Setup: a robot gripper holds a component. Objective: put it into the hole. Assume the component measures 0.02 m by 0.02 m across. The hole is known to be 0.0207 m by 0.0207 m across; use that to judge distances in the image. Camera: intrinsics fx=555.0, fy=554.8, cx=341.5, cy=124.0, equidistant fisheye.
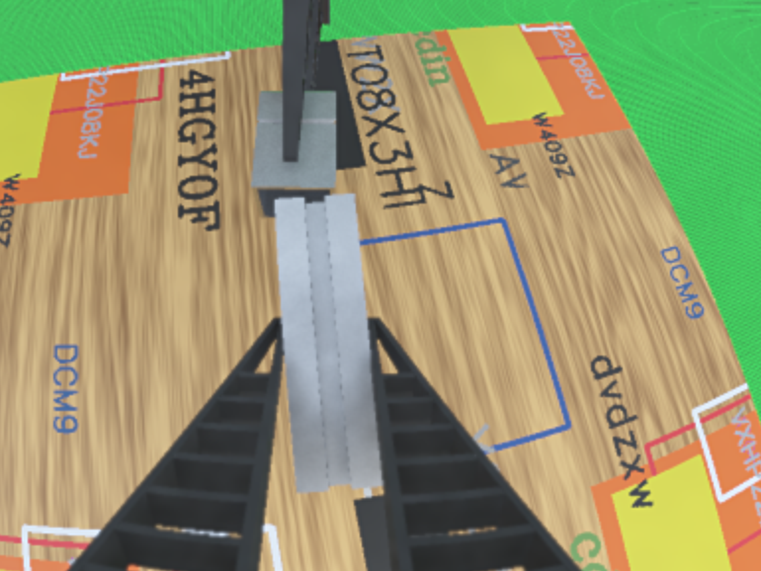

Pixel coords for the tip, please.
(315, 207)

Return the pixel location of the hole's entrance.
(295, 204)

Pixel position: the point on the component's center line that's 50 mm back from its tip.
(331, 396)

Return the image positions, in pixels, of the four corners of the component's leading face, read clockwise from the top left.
(274, 199), (354, 193), (351, 214), (280, 219)

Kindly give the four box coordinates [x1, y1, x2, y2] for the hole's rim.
[256, 188, 330, 217]

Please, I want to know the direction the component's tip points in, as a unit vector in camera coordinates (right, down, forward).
[-0.09, -0.91, 0.41]

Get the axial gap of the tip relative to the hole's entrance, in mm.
7.5 mm

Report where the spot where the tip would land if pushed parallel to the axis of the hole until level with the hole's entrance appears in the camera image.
(315, 182)

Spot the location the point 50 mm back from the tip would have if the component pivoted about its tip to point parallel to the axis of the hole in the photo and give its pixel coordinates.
(312, 397)

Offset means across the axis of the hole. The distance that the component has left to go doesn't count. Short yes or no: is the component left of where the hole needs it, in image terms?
No

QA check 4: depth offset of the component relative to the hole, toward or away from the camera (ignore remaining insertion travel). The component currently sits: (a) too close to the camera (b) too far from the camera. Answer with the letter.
a

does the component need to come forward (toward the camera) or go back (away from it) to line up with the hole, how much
back, 15.5 mm

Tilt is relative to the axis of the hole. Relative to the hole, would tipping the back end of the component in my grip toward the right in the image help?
No

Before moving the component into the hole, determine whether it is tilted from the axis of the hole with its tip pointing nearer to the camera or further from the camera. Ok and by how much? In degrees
Nearer, 7 deg

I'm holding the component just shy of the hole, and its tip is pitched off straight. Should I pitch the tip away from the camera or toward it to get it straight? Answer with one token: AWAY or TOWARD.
AWAY

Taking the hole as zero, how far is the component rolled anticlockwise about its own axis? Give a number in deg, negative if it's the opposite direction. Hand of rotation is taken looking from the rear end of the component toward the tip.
0

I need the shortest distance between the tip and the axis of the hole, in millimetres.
16.4 mm
